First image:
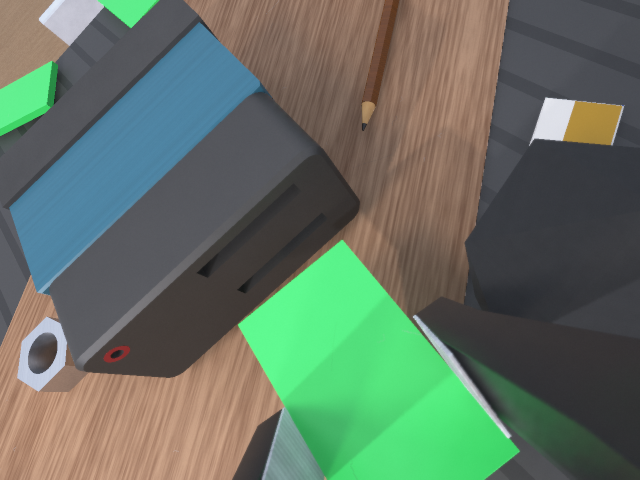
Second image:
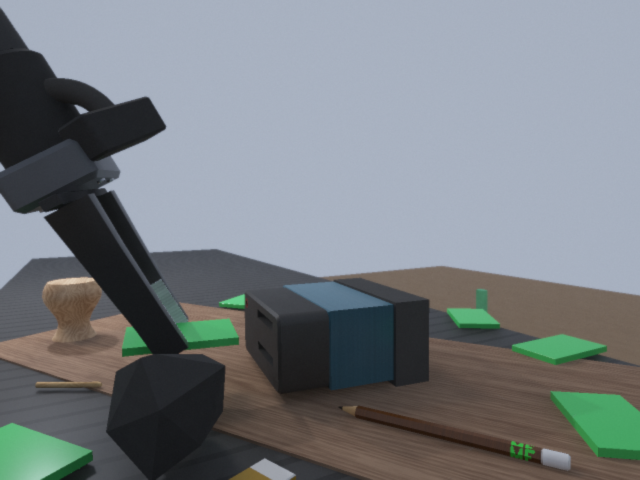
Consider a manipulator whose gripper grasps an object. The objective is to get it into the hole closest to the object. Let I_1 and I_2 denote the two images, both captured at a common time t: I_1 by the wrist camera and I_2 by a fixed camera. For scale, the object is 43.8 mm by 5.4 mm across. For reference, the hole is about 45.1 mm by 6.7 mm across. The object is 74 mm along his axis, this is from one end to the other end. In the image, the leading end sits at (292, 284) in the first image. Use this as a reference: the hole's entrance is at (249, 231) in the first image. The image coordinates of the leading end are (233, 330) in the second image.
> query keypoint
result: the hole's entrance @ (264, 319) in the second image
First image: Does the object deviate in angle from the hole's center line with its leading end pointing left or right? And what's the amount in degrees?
1° right
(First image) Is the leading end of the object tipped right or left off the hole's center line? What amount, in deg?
1° right
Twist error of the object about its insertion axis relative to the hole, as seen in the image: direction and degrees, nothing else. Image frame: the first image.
clockwise 4°
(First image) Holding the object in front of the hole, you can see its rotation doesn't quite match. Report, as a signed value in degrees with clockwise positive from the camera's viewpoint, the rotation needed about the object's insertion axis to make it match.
-4 degrees
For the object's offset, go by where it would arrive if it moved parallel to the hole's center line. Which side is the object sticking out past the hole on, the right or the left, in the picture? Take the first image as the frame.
right
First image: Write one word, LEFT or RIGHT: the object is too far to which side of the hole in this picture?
RIGHT
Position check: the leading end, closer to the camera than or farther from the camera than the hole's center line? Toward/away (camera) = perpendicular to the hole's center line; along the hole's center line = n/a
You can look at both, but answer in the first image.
farther
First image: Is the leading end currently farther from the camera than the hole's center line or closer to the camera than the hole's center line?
farther
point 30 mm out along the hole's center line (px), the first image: (296, 295)
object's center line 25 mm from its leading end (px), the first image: (335, 345)
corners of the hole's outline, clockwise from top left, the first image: (196, 273), (293, 183), (301, 191), (207, 277)
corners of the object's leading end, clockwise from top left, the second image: (229, 318), (239, 337), (239, 344), (229, 325)
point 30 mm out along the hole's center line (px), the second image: (224, 323)
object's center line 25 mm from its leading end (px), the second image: (198, 334)
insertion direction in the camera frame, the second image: [0.93, -0.04, 0.36]
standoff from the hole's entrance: 23.1 mm
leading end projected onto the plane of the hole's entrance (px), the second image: (264, 327)
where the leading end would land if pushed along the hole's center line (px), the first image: (258, 237)
